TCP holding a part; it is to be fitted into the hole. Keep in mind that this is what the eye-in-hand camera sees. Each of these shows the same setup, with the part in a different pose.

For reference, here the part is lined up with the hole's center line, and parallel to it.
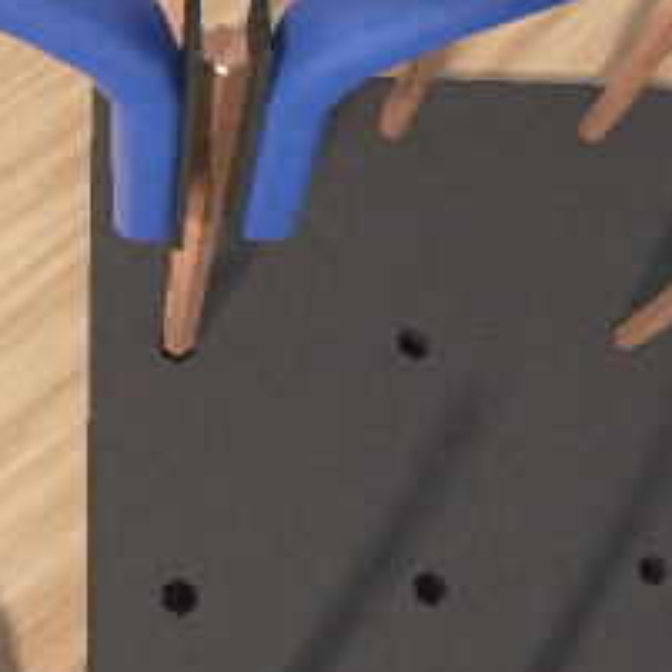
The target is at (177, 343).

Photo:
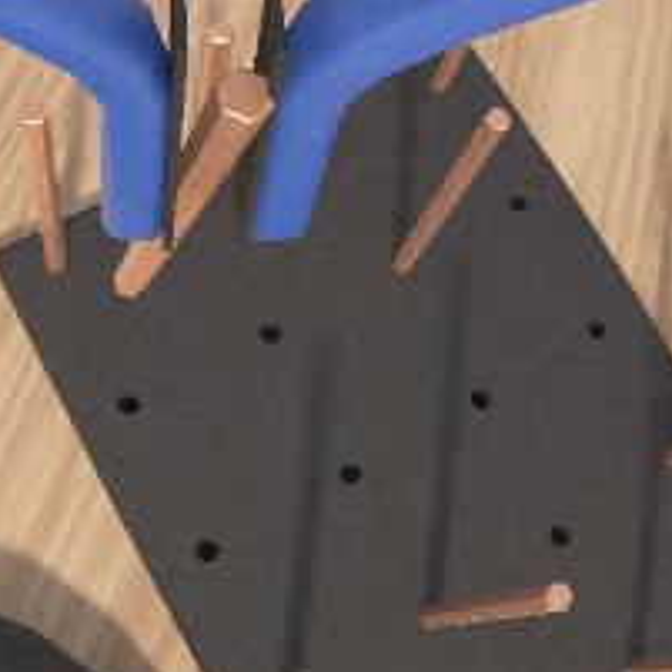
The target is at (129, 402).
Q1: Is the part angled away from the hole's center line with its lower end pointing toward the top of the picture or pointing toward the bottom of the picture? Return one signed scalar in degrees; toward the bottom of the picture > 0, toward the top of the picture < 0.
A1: -8.6
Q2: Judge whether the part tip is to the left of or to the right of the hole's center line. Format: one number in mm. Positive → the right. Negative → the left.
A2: -0.7
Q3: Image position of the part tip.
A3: (129, 282)
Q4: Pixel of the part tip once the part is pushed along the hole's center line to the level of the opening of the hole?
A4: (125, 408)

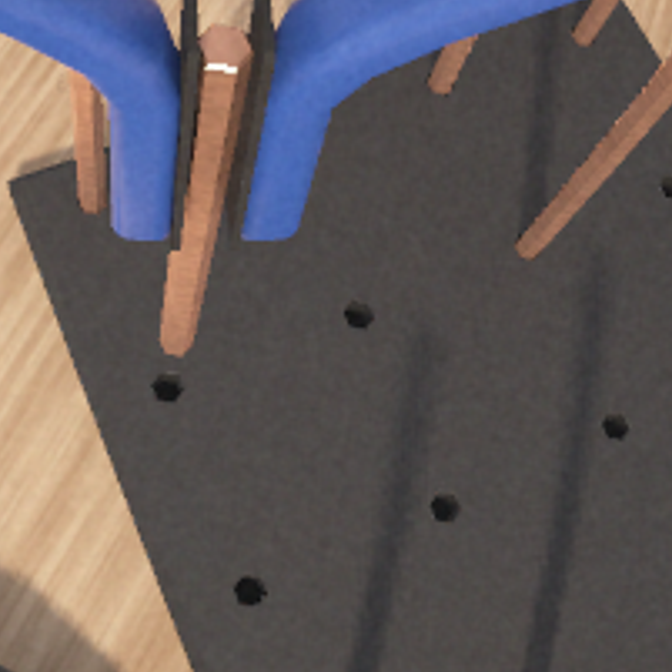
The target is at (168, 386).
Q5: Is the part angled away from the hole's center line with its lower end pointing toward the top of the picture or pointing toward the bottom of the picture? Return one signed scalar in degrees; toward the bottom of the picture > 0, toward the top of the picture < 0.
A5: +0.1
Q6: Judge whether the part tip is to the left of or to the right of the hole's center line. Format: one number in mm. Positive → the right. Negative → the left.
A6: +0.1
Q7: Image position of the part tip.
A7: (175, 341)
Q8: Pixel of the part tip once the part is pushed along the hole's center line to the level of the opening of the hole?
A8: (168, 386)

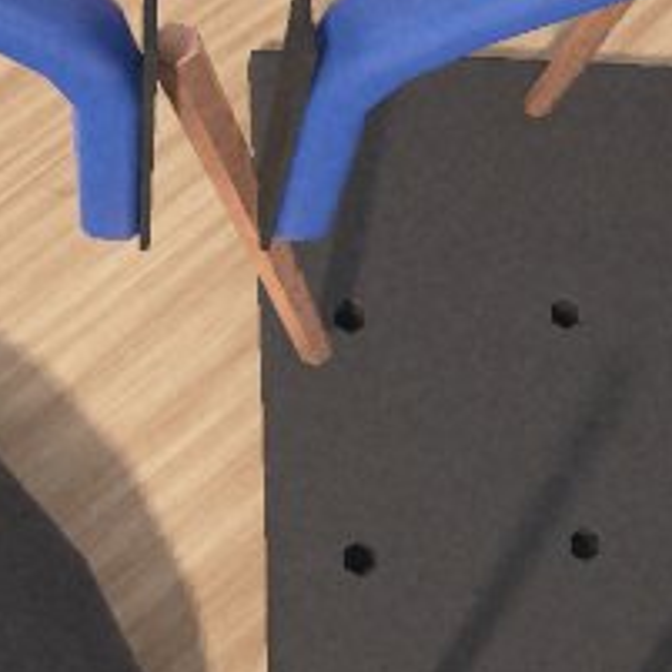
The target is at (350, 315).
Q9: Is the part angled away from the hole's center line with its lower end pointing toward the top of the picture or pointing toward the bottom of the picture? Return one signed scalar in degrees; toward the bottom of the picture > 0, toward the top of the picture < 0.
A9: +5.3
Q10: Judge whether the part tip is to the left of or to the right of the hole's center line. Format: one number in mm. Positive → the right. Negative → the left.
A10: -5.3
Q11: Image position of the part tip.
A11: (315, 350)
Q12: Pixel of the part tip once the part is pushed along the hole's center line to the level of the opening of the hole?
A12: (307, 361)

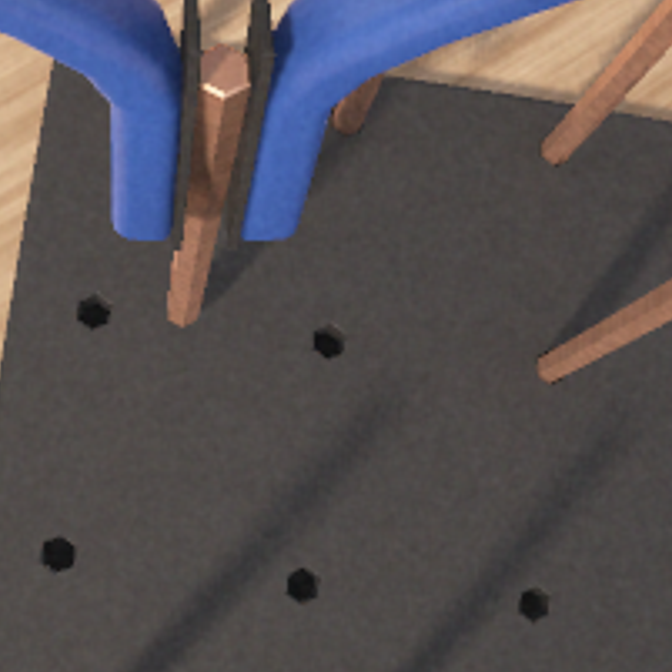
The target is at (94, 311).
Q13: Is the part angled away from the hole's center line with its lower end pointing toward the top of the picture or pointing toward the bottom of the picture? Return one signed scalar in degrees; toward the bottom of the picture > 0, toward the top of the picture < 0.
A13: 0.0
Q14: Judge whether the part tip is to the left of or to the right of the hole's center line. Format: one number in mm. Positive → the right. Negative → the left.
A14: +10.1
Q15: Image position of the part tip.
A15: (182, 311)
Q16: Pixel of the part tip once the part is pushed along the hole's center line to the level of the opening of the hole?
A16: (181, 319)

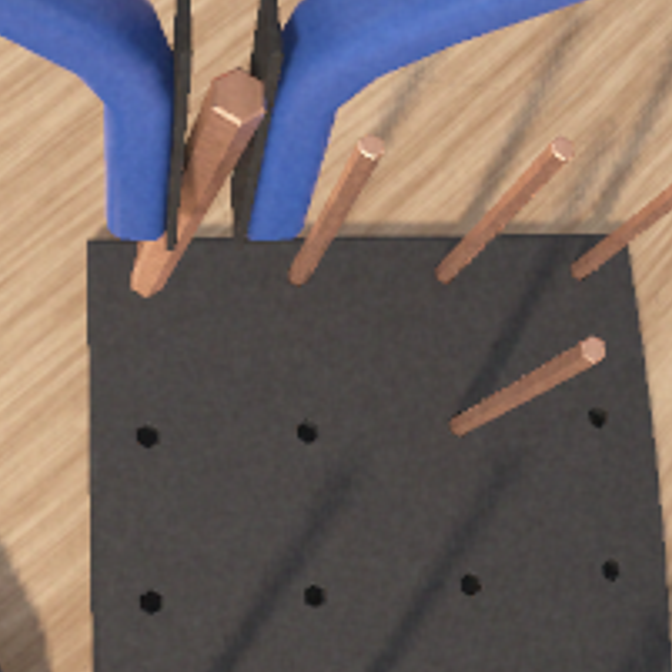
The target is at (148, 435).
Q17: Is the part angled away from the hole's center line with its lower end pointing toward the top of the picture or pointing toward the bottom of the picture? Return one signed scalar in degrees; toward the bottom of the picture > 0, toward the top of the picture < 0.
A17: -6.6
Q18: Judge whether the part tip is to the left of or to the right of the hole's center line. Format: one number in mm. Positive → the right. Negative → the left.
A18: -2.9
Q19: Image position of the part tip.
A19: (146, 281)
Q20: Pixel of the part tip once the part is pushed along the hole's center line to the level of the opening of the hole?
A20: (130, 394)

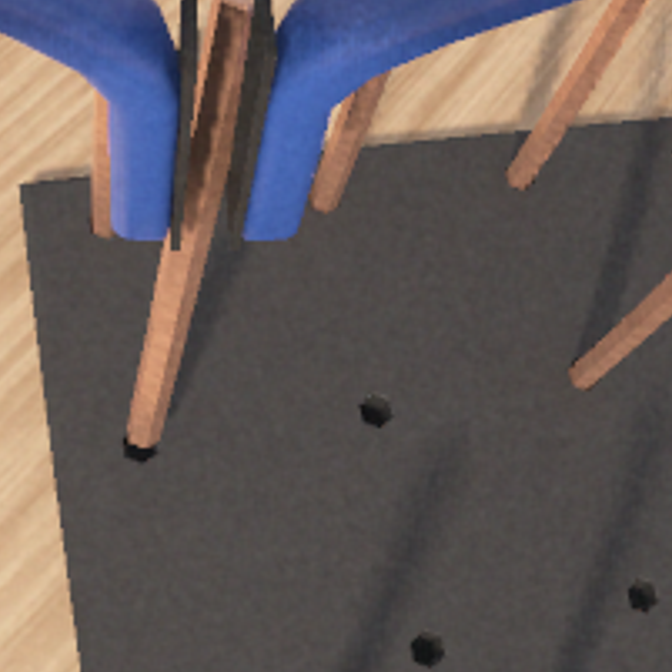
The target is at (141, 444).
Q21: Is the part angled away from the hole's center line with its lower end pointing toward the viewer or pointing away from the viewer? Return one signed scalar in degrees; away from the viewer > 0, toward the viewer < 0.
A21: -11.1
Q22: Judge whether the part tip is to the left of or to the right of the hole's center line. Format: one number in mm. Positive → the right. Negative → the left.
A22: +0.1
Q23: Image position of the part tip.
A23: (143, 434)
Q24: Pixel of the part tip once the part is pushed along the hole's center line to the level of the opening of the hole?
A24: (141, 446)

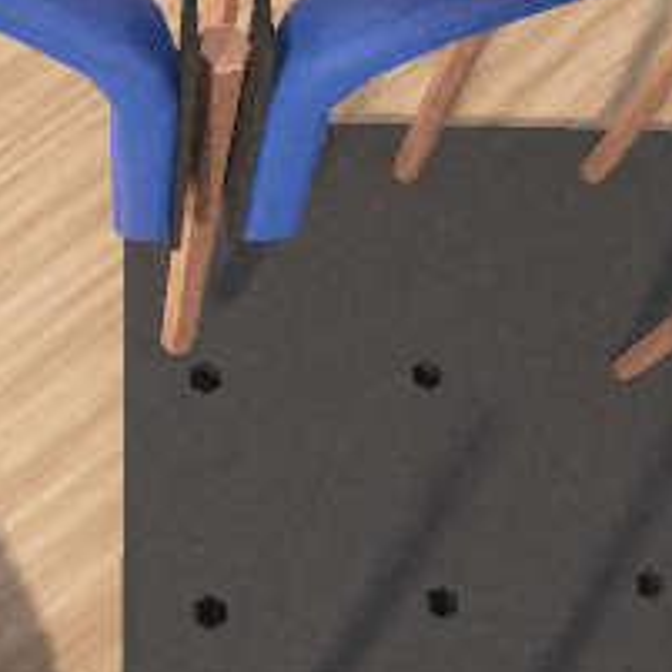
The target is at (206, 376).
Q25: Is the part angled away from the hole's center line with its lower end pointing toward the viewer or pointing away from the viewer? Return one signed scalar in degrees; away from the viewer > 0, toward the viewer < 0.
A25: +1.2
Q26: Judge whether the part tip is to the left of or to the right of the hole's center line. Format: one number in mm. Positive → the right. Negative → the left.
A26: -4.1
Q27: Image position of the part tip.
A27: (177, 340)
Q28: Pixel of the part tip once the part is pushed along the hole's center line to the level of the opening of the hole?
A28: (173, 368)
